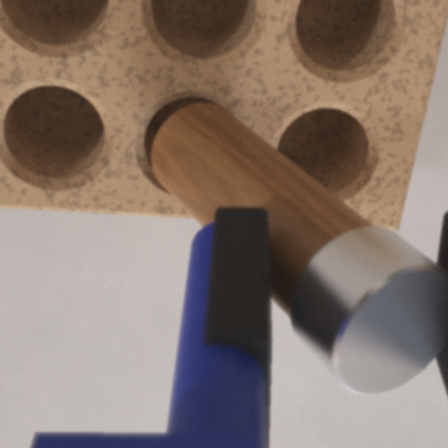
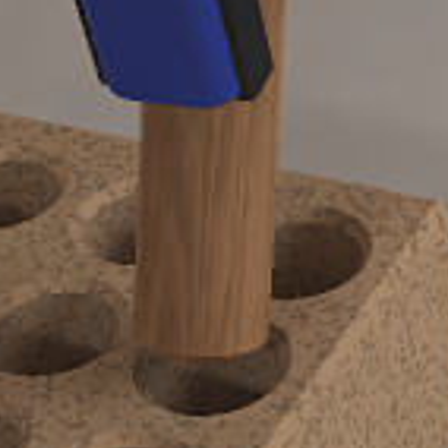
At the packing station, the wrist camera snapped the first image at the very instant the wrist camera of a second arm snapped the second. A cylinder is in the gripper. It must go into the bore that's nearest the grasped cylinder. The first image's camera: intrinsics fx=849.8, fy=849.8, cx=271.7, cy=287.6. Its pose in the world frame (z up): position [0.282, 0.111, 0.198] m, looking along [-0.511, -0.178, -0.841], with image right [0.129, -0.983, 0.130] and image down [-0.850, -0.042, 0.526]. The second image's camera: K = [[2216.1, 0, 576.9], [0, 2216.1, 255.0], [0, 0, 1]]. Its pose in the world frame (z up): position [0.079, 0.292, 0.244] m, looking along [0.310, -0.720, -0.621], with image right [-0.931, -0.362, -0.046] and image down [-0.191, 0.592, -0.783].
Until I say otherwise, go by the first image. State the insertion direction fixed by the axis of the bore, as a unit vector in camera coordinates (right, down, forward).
[-0.13, -0.53, 0.84]

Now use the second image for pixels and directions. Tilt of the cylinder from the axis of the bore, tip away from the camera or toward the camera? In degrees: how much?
toward, 18°

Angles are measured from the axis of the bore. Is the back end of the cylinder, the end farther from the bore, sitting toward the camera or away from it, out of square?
Away from it

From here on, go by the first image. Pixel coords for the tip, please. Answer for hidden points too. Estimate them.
(192, 146)

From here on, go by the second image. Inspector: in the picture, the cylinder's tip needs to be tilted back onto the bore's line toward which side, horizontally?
Right

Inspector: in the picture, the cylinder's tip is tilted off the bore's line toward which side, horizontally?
Left

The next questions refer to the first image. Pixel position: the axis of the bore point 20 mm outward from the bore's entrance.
(198, 191)

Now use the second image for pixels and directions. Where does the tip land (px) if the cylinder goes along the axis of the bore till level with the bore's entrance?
(203, 361)

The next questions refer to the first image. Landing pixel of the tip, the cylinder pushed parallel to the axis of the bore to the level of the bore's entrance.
(192, 140)

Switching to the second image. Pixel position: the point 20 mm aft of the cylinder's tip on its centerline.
(206, 207)

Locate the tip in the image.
(200, 345)

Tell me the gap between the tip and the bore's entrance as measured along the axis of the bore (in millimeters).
2.9 mm

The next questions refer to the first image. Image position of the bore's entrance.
(193, 146)

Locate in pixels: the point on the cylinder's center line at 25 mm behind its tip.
(256, 203)

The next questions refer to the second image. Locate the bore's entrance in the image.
(212, 362)

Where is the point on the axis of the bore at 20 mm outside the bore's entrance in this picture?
(190, 249)

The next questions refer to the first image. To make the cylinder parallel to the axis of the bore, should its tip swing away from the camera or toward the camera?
away

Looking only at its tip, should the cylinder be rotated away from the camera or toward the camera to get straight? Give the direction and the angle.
Away from the camera, 5°
